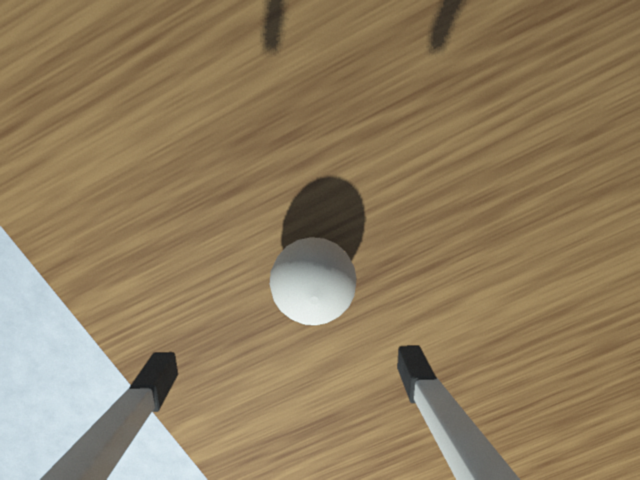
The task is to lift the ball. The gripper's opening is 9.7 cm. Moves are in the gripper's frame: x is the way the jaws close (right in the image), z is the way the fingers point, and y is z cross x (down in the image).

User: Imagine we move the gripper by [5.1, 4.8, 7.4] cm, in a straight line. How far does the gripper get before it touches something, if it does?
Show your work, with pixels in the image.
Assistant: Path of the gripper's tip: [288, 360] to [369, 350]
Height above the table: 15.7 cm to 8.3 cm
Nothing is in the way.
Answer: All the way

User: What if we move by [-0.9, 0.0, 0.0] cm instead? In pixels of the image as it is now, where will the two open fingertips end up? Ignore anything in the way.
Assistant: [157, 364] and [378, 357]

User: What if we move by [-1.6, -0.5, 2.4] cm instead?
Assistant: [161, 325] and [355, 320]

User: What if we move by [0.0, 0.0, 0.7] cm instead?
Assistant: [183, 352] and [393, 347]

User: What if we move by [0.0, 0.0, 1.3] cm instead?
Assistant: [186, 346] and [390, 341]

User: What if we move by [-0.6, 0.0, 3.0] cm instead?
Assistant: [187, 326] and [372, 322]

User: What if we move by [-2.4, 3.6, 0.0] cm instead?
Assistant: [134, 431] and [342, 424]

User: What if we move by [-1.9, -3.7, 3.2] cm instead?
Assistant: [152, 259] and [349, 256]

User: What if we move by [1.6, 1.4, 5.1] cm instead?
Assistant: [239, 328] and [401, 324]
